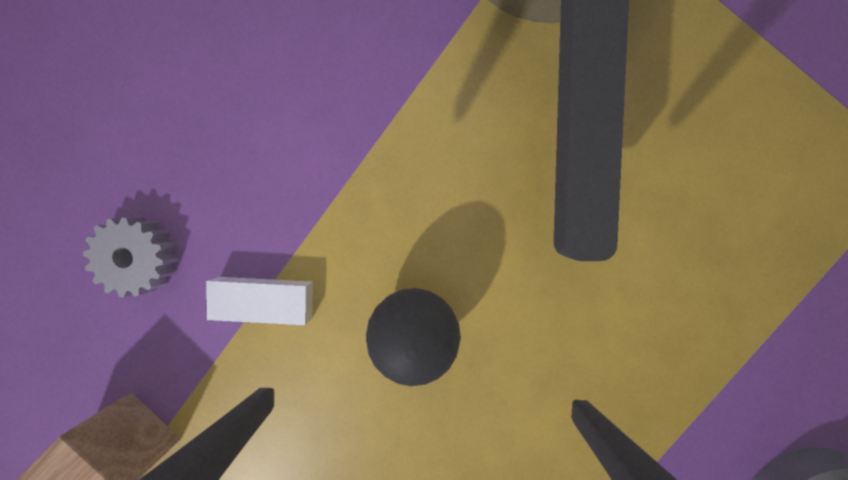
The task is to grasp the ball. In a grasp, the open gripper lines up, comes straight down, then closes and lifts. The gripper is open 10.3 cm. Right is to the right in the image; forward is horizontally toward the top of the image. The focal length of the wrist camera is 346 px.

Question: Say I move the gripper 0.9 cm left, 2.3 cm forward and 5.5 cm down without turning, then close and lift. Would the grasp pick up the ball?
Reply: No
